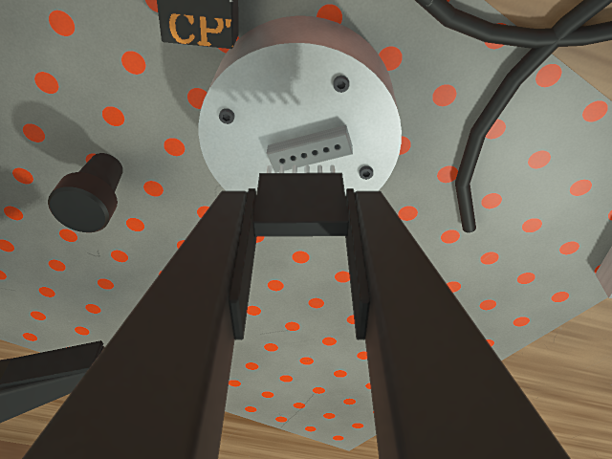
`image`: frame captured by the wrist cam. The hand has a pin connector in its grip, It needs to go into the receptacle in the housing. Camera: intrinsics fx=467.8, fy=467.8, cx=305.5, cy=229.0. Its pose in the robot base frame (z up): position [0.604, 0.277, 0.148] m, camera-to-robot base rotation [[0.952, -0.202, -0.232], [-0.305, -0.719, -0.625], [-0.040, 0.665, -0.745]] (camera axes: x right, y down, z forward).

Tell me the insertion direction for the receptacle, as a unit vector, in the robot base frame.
[0.00, 0.00, -1.00]

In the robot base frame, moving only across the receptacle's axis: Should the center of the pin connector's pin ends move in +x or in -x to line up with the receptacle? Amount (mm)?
+x, 1 mm

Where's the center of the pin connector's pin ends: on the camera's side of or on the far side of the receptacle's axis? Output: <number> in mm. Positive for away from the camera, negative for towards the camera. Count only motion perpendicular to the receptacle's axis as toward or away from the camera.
-3

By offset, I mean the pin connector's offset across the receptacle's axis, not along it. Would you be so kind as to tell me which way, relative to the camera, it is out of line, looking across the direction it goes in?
Toward the camera

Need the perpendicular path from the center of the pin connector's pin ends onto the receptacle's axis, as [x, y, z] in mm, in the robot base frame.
[0.8, -4.0, 0.0]

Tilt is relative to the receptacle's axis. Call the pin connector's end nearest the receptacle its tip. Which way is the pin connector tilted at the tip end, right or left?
Left

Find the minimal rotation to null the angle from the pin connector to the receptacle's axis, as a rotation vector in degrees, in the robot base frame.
[3, -4, 0]

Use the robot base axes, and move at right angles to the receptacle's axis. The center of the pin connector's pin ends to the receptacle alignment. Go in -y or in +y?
-y

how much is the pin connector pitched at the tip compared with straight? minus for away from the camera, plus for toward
-4.0°

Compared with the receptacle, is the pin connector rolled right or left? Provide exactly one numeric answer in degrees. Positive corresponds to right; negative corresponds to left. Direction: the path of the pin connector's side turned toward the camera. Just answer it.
17.7

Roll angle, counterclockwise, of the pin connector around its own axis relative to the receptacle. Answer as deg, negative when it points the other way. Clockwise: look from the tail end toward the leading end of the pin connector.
-17.7

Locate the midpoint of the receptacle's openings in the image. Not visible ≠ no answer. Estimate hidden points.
(309, 154)

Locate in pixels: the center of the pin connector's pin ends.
(300, 167)

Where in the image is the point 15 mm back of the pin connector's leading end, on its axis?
(300, 197)

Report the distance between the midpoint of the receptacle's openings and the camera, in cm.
14.4 cm

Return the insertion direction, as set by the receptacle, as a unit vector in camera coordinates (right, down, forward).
[0.04, -0.67, 0.75]

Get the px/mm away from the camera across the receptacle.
2.8

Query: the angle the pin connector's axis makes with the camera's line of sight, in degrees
30.3°

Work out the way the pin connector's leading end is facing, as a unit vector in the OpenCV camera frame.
[-0.01, -0.61, 0.79]

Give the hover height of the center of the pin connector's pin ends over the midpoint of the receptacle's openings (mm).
12 mm

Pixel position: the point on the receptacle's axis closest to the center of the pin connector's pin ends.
(307, 177)

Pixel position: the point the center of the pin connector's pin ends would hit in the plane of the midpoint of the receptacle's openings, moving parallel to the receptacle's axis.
(302, 144)

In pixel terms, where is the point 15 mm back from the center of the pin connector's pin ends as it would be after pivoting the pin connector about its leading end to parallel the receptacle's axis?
(298, 200)
